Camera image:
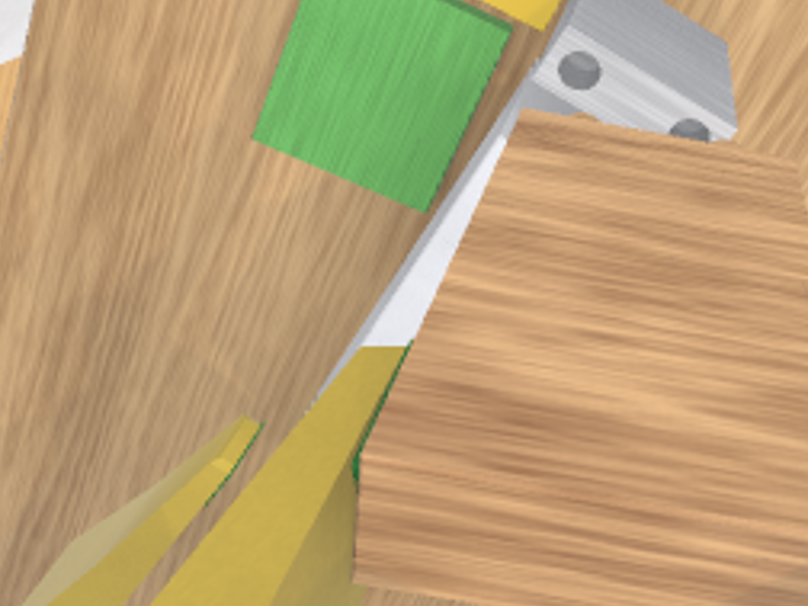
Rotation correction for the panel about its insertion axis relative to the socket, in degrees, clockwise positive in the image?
+23
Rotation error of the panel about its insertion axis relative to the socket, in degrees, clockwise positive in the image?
-23
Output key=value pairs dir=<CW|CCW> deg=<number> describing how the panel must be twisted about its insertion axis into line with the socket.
dir=CW deg=23
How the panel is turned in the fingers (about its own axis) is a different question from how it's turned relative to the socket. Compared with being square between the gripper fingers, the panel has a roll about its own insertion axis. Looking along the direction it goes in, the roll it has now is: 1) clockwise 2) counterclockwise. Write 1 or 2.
1
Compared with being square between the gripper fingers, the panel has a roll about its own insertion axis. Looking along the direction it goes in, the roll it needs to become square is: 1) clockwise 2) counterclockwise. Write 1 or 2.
2
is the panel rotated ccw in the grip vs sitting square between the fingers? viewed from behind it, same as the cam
no
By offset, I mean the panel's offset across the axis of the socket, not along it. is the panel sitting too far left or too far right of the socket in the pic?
too far right
